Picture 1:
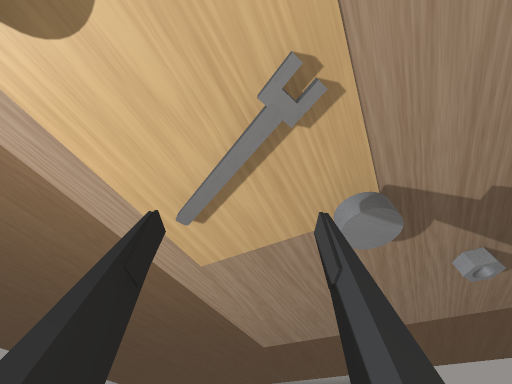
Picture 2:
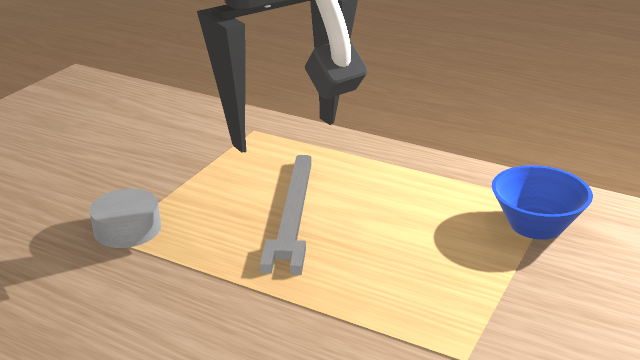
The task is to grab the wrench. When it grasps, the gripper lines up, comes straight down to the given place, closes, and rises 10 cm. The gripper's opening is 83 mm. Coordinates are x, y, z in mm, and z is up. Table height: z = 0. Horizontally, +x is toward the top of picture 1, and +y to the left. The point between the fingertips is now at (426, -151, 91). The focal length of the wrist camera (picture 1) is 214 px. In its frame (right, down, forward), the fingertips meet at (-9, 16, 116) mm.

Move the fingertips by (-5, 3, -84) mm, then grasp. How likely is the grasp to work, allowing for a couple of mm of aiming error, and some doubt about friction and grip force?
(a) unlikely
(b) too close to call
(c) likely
b

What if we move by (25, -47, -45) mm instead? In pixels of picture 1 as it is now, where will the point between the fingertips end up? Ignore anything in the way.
(316, 143)

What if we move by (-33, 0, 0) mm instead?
(241, 259)

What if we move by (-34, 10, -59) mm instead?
(235, 200)
